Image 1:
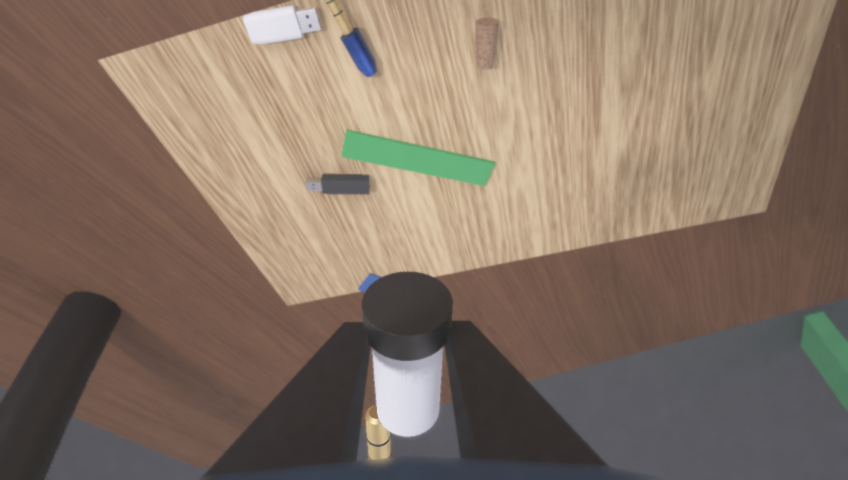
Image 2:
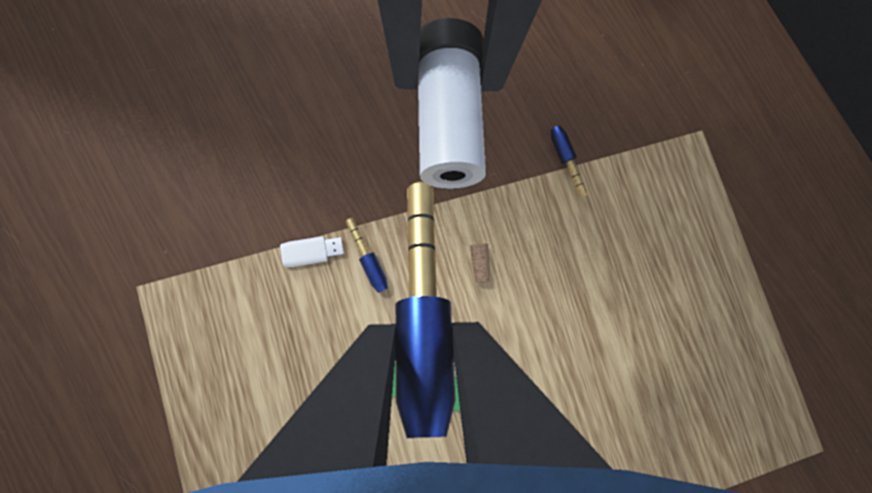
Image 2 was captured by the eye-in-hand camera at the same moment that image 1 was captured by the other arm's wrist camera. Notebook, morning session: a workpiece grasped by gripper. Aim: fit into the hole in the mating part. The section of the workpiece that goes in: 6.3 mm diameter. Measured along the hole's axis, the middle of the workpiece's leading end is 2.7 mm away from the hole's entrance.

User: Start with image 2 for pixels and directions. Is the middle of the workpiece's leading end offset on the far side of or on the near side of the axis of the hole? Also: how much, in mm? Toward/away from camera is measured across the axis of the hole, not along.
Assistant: 0.3 mm to the near side
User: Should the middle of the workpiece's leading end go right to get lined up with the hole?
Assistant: yes
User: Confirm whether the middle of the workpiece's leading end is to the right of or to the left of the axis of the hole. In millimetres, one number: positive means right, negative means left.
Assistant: -8.2
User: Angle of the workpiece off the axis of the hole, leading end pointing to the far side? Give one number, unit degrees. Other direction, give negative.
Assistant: +7
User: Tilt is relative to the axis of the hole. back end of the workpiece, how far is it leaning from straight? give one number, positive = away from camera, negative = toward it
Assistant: -7°
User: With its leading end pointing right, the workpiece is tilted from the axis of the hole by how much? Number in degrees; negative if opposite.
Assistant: -1
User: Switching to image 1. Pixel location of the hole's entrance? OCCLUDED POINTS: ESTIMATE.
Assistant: (408, 407)
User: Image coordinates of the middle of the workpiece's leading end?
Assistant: (377, 412)
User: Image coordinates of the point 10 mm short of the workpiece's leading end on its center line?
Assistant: (378, 436)
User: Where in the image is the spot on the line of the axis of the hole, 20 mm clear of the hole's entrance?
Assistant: (408, 447)
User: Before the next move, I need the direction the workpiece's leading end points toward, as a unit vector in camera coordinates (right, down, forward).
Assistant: [0.01, -0.87, -0.50]
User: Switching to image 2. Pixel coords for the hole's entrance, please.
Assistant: (452, 175)
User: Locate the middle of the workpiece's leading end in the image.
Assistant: (420, 186)
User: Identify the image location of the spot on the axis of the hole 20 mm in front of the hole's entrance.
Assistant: (455, 253)
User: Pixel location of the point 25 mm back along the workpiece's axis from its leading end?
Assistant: (422, 282)
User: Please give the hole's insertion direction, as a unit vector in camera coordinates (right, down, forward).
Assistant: [-0.03, -0.96, 0.26]
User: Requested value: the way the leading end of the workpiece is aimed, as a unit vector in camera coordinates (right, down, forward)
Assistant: [-0.04, -0.92, 0.38]
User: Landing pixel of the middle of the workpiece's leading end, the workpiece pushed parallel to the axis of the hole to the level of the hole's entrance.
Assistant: (419, 176)
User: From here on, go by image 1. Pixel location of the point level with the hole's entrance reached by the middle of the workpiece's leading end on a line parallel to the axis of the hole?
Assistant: (376, 406)
